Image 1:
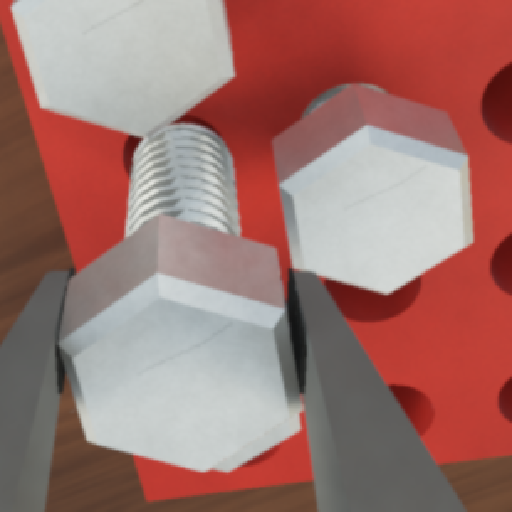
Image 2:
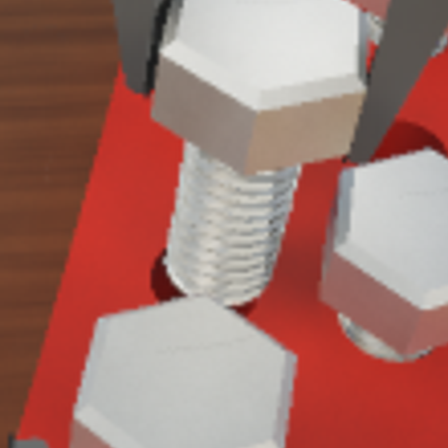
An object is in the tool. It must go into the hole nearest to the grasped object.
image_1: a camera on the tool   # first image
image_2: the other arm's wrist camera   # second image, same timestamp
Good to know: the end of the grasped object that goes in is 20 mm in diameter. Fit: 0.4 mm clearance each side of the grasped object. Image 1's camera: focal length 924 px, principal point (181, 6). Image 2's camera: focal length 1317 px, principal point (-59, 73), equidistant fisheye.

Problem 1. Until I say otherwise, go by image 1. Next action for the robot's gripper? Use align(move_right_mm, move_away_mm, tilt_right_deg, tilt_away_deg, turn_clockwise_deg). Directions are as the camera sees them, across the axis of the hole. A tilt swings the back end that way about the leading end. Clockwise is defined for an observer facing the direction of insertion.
align(-1.5, 0.9, 0, 3, 0)
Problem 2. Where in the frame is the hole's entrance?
(174, 157)
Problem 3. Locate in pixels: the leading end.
(182, 165)
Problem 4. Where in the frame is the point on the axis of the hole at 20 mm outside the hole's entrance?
(174, 223)
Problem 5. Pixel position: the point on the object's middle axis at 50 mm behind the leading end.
(182, 354)
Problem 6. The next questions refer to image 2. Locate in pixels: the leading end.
(218, 266)
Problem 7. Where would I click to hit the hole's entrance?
(206, 280)
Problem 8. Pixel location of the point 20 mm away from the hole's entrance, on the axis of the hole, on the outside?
(220, 210)
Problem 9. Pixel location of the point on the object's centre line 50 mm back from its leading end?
(263, 55)
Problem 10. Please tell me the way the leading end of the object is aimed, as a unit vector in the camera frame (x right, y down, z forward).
[0.00, 0.75, 0.66]
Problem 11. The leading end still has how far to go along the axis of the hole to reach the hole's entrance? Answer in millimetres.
3.8 mm
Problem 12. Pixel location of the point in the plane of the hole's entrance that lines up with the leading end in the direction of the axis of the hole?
(216, 279)
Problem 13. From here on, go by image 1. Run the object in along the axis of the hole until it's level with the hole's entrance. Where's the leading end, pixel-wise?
(182, 153)
